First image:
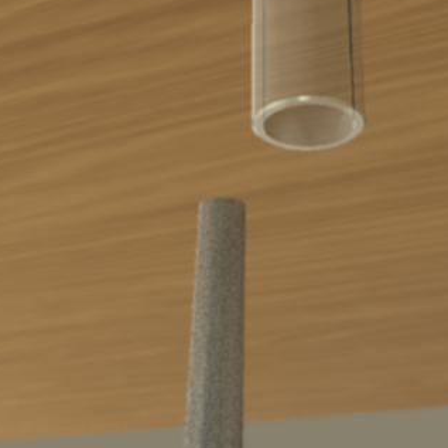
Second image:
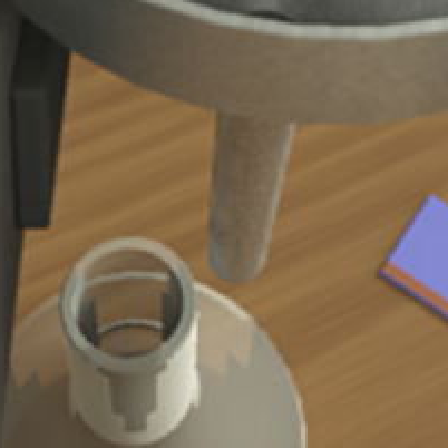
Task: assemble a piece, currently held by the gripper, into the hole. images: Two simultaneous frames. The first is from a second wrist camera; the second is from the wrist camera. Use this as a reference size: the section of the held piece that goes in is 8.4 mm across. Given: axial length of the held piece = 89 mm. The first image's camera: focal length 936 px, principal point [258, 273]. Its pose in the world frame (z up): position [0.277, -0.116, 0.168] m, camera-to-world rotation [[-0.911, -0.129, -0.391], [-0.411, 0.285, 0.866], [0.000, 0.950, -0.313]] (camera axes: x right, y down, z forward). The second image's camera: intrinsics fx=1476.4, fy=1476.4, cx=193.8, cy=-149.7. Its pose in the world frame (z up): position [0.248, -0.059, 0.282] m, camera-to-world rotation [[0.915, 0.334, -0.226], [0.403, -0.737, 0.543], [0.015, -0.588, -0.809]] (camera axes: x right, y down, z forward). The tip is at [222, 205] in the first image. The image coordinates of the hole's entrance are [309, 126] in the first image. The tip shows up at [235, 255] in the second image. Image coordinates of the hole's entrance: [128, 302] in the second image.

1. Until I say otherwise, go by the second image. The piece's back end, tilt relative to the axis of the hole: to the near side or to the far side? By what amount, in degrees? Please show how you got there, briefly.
Tip at [235, 255]
50 mm back along its center line: [270, 14]
If it were straight, that would be at [256, 48]
The difference has a component of 35.1 px to the far side
At about 9.89 px/mm, that's 35.1 / 9.89 = 3.5 mm
Its back end leans asin(3.5 / 50) = 4° that way, so its tip points to the near side
So: Far side, 4°
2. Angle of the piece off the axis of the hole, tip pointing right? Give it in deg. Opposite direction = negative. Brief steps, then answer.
Tip at [235, 255]
50 mm back along its center line: [270, 14]
If it were straight, that would be at [256, 48]
The difference has a component of 13.9 px right
At about 11.23 px/mm, that's 13.9 / 11.23 = 1.2 mm
Its back end leans asin(1.2 / 50) = 1° that way, so its tip points left
So: -1
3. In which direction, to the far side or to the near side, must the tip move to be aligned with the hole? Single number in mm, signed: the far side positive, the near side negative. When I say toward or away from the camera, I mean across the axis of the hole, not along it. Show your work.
The second image: tip at [235, 255], hole at [128, 302]
The first image: tip at [222, 205], hole at [309, 126]
Let g be the gap along the axis, d the offset away from the second image's camera, and s the offset to the right in the second image
s ≈ 12.6 mm
In the second image it looks 4.1 mm out along the axis: 0.33 g + 0.94 d - 0.1 s = 4.1
In the first image it looks 10.9 mm out along the axis: 0.89 g + 0.45 d - 0.04 s = 10.9
Solving: g = 12.1 mm, d = 1.5 mm
So: -1.5
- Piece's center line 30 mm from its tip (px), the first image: [215, 413]
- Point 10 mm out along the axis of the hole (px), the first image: [310, 188]
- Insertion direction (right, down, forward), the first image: [0.00, -0.95, 0.31]
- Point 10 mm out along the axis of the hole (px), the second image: [126, 272]
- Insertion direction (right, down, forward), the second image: [-0.01, 0.59, 0.81]
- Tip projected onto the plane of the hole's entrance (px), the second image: [231, 291]
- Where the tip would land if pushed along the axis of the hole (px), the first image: [223, 130]
